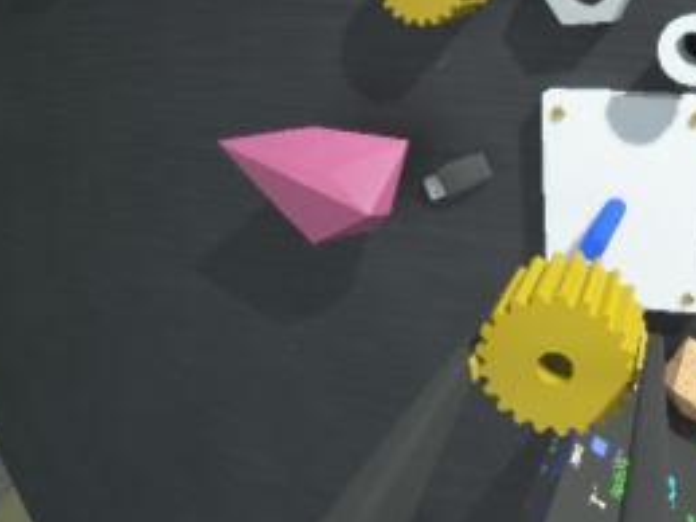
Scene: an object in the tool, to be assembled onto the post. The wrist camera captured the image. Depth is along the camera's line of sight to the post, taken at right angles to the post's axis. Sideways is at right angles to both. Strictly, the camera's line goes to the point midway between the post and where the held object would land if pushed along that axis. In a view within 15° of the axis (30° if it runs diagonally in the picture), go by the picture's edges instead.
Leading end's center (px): [572, 318]
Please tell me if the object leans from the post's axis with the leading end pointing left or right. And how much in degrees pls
Left, 3.6 deg
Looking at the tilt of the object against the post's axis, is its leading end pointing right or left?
Left
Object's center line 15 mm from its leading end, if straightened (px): [555, 352]
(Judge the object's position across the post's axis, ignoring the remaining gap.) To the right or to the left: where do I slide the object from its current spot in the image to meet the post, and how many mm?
To the left, 3.9 mm
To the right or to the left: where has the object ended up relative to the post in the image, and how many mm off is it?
To the right, 3.9 mm
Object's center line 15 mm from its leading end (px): [560, 352]
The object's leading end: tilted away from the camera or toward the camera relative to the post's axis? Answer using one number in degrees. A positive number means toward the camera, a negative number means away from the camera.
-2.6
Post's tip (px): [591, 249]
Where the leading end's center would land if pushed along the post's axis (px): [607, 249]
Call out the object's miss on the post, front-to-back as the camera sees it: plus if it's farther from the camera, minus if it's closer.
-2.5 mm
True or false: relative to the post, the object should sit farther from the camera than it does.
True
